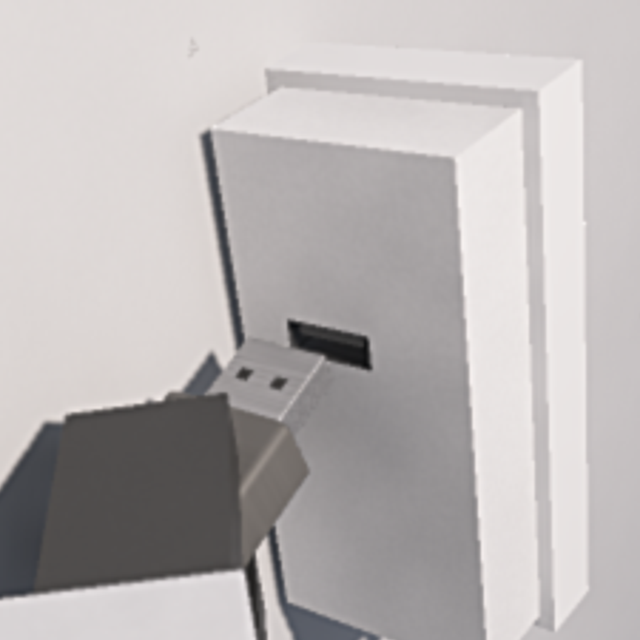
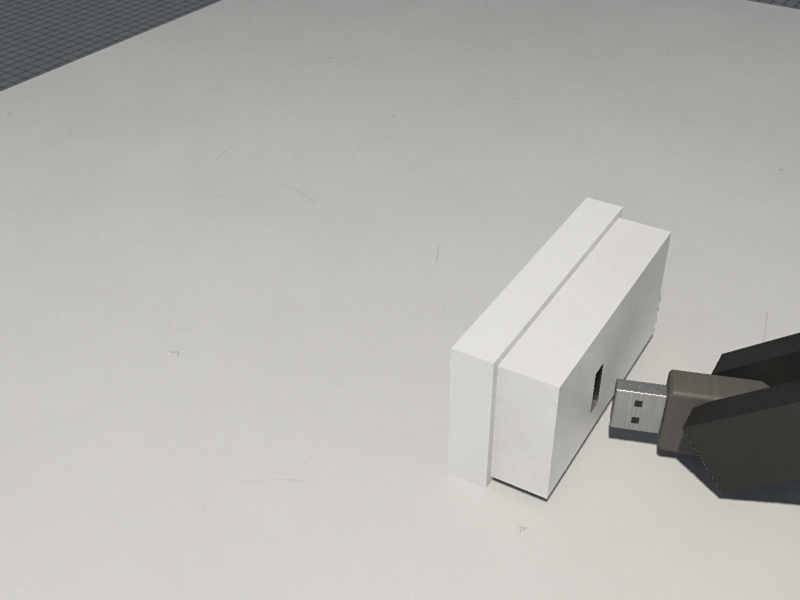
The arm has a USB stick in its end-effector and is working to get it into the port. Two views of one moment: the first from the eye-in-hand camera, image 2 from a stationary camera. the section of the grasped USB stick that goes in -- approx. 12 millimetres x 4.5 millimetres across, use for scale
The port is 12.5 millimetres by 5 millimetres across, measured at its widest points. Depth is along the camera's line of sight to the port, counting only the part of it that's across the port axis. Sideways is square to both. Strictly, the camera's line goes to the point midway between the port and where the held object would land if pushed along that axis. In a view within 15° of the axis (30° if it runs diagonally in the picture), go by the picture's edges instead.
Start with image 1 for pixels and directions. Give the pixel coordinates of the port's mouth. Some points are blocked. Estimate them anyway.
(328, 344)

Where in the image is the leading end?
(291, 357)

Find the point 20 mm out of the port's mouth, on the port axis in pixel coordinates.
(231, 423)

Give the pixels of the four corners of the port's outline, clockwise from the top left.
(286, 318), (368, 336), (372, 371), (290, 352)

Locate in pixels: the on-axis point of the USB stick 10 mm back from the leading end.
(248, 416)

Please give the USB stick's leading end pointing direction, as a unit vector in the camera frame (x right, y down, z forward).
[0.55, -0.74, 0.38]

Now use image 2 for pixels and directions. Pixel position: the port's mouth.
(596, 388)

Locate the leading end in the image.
(613, 402)

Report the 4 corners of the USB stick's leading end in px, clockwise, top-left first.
(616, 377), (616, 389), (609, 427), (610, 415)

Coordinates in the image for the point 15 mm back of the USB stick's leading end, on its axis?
(676, 411)

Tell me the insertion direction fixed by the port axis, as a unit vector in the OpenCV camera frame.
[-0.86, -0.29, 0.42]

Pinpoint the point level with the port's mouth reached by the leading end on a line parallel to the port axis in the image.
(595, 396)

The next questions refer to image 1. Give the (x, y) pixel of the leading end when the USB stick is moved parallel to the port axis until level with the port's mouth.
(311, 340)

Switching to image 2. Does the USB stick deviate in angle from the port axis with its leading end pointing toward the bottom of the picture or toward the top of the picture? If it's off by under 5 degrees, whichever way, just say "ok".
down

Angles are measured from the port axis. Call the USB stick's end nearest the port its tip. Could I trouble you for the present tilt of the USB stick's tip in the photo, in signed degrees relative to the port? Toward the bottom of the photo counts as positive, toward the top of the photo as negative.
+12°

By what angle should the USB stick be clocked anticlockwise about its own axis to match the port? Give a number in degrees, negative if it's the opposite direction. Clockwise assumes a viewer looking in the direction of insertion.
0

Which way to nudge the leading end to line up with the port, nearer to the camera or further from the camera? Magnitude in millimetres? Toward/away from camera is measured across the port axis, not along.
nearer, 2 mm

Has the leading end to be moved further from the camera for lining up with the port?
no

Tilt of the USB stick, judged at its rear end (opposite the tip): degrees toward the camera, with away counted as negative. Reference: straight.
-15°

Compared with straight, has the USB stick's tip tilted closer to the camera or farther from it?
Closer to the camera.

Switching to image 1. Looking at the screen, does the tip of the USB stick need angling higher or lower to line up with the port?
Lower

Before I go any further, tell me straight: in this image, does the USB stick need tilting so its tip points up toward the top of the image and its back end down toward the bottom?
No
